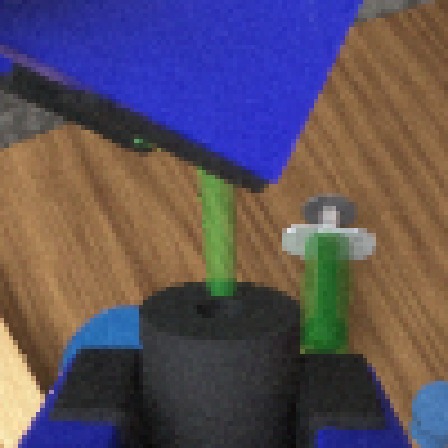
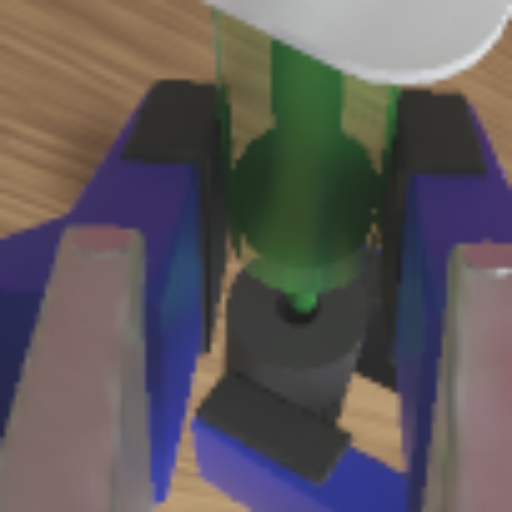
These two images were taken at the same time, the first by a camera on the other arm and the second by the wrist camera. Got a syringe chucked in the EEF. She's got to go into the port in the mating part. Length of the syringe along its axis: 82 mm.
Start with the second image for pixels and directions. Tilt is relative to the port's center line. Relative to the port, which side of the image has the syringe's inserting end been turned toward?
Right
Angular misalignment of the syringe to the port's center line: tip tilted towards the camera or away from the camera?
Away
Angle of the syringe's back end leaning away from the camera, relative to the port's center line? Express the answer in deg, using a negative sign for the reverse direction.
-2
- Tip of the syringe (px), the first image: (223, 291)
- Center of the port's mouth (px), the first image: (221, 308)
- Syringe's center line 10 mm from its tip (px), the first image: (219, 208)
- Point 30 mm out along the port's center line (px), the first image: (225, 56)
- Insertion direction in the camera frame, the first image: [-0.02, 0.91, 0.42]
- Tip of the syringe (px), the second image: (302, 298)
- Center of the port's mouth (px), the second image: (298, 306)
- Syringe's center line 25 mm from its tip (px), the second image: (305, 199)
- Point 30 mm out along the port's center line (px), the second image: (318, 182)
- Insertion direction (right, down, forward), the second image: [-0.10, 0.64, 0.76]
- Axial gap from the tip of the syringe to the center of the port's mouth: 2.4 mm
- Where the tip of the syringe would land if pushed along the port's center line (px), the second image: (301, 306)
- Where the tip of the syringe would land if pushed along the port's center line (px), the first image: (222, 309)
